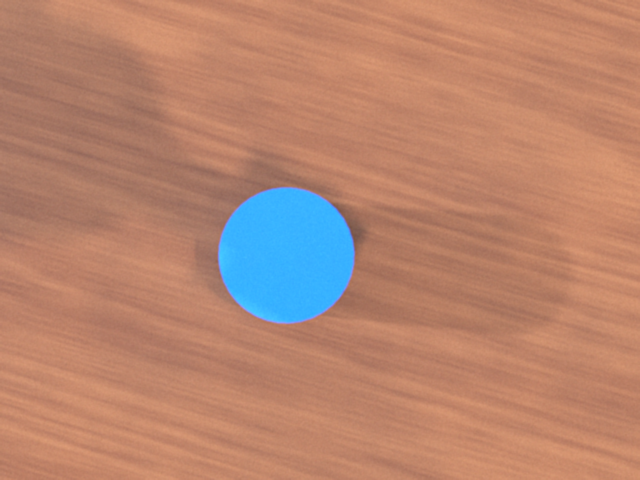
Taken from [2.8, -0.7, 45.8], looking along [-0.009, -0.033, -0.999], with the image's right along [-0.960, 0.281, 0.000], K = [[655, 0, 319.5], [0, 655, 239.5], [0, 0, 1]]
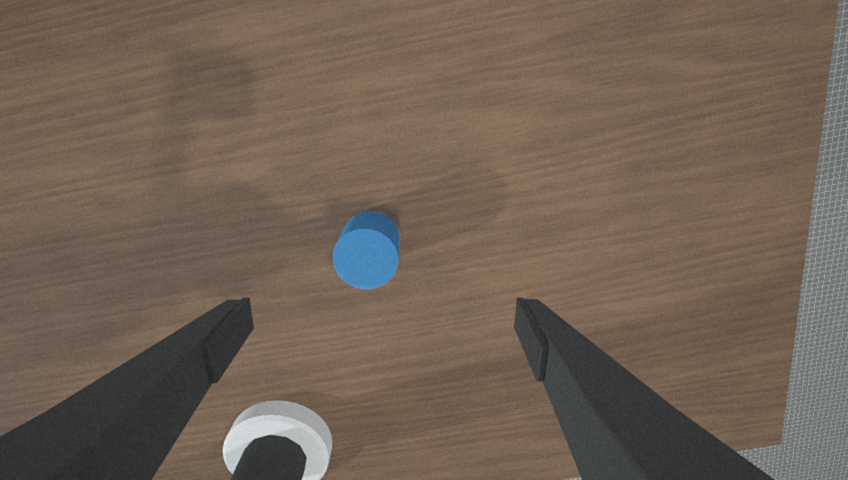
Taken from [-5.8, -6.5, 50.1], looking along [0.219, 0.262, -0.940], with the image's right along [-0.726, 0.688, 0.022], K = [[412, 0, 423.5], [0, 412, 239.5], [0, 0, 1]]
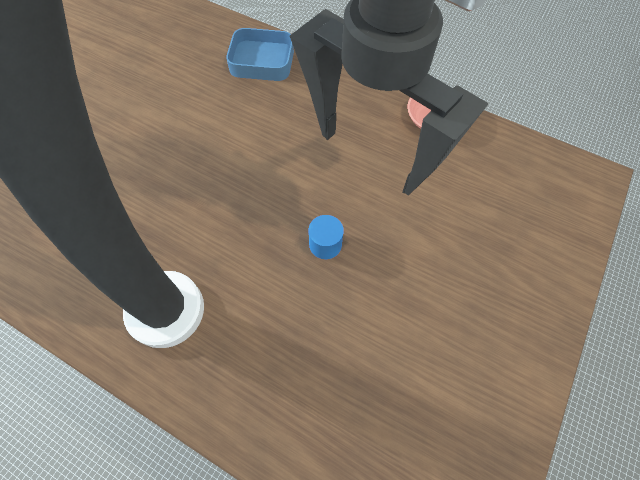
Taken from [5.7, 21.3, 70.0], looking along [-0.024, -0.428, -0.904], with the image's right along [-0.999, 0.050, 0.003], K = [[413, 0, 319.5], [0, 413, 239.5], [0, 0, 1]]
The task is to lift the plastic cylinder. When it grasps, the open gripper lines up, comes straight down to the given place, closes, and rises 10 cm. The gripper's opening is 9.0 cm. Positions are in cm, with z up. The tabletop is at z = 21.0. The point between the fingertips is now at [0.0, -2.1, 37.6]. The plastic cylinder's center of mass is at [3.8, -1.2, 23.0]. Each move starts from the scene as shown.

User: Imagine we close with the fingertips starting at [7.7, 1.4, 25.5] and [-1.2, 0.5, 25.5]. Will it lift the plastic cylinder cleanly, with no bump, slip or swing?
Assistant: No.

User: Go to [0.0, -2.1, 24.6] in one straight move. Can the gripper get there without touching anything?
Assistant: Yes

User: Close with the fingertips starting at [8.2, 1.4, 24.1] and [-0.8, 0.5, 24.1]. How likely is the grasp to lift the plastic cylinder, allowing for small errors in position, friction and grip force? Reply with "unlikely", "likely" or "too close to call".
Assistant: unlikely

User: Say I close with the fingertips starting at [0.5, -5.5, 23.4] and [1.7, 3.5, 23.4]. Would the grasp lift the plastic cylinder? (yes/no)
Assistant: no

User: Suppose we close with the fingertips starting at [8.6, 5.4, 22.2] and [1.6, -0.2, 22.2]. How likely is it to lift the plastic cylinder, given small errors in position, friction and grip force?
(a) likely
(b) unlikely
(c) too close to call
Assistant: b

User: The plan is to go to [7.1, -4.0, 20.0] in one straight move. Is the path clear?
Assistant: No.

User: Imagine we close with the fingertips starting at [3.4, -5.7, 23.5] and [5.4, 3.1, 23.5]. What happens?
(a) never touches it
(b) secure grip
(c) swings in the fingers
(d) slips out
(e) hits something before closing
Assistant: b

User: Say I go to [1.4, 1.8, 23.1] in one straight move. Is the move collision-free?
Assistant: No

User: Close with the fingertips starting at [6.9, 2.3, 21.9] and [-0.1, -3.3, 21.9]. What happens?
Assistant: It's held firmly, and lifts cleanly.

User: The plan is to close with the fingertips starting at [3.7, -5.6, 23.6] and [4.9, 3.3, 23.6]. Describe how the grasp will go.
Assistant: It's held firmly, and lifts cleanly.

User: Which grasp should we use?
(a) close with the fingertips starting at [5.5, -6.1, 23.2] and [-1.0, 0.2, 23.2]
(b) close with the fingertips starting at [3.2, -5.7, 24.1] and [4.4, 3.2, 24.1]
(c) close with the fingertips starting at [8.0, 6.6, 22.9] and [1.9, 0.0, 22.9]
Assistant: (b)

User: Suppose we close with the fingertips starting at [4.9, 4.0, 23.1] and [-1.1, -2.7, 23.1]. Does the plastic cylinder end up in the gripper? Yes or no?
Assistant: No
